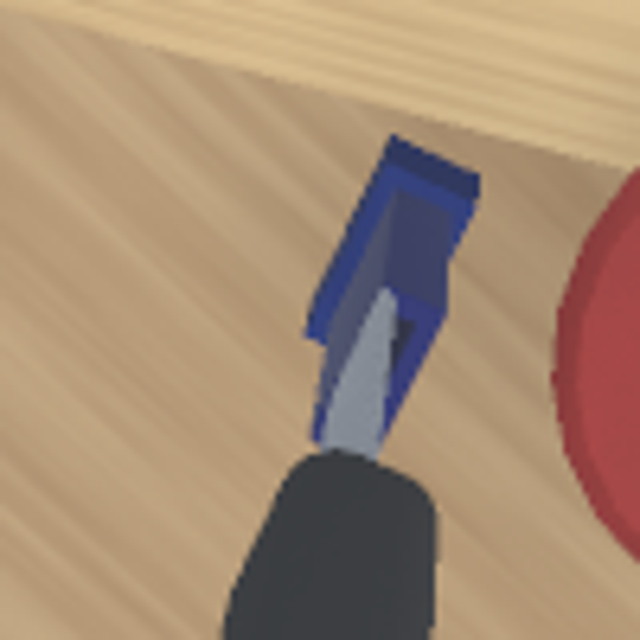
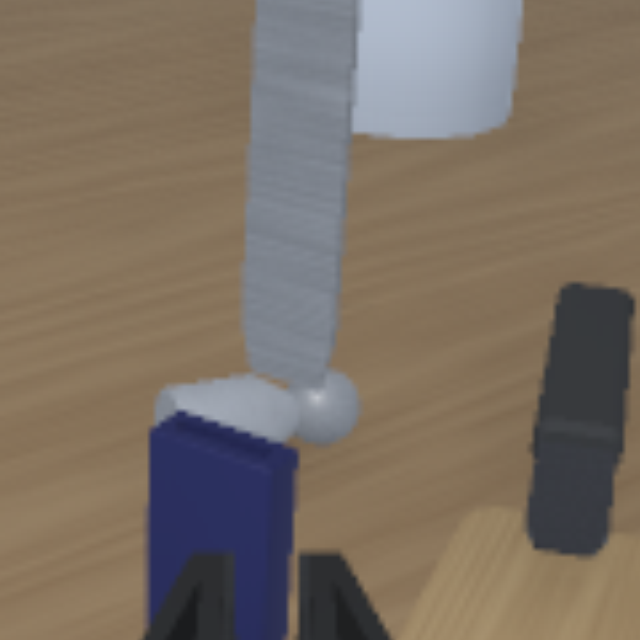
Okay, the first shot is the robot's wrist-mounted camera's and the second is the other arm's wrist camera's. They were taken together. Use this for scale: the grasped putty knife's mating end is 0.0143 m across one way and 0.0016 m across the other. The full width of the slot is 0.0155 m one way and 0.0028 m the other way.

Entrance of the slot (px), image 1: [376, 378]
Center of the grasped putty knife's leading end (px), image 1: [364, 333]
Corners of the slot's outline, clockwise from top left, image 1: [394, 313], [417, 324], [359, 441], [337, 431]
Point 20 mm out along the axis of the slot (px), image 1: [369, 436]
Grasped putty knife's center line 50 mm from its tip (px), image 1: [342, 493]
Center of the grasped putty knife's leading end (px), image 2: [285, 379]
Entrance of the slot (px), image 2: [223, 438]
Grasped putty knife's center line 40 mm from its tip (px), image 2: [301, 104]
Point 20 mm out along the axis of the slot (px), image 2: [228, 310]
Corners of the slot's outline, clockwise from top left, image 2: [172, 427], [183, 419], [275, 450], [264, 458]
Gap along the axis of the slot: 9.7 mm
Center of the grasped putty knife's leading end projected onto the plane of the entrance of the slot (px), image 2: [282, 440]
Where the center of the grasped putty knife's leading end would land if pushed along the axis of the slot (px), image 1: [368, 307]
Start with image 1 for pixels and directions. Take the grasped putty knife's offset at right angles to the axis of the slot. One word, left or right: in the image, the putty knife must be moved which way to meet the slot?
right
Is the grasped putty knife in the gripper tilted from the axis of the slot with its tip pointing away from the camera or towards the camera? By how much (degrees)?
0.0°
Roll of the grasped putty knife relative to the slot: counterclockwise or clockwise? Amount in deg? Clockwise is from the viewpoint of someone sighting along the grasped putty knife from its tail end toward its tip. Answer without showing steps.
Counterclockwise, 0.6°
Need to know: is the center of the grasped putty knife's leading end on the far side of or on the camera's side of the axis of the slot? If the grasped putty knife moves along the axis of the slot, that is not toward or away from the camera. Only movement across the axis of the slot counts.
Camera's side
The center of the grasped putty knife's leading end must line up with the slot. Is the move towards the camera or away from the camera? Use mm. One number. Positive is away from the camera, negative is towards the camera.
+8.1
